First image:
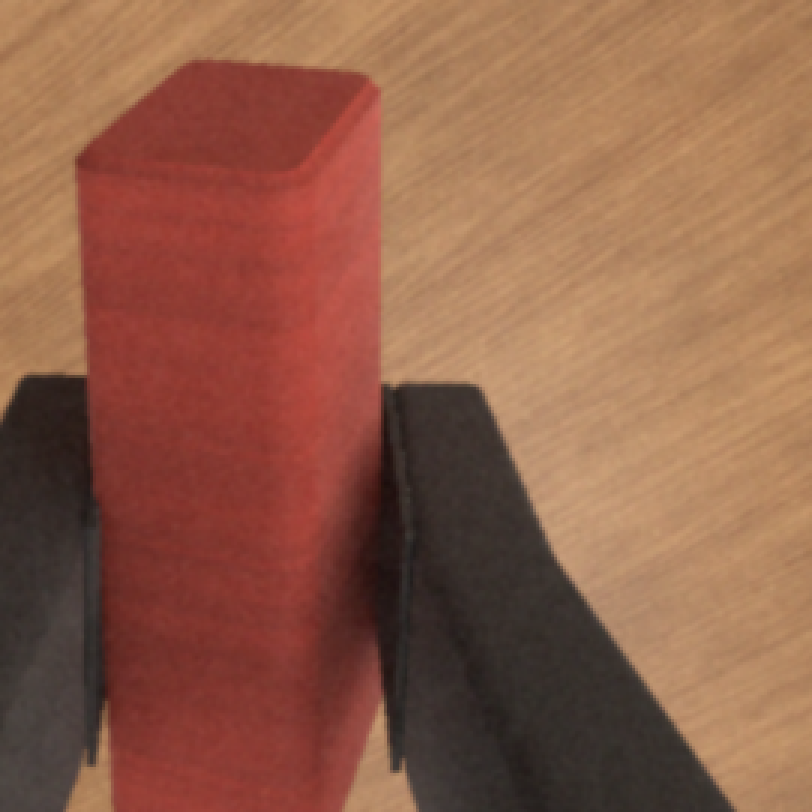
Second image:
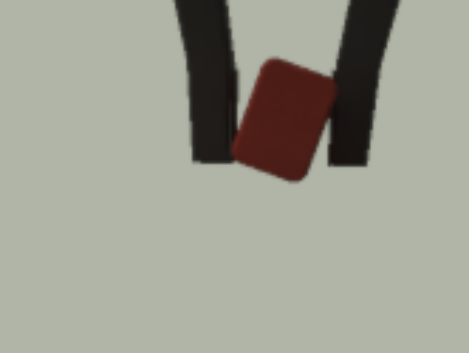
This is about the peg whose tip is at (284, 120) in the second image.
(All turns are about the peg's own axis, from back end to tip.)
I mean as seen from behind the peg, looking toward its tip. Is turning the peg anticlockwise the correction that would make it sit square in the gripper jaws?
no
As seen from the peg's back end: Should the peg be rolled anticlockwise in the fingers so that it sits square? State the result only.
no
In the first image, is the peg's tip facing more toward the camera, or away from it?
toward
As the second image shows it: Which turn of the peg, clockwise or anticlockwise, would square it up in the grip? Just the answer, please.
anticlockwise
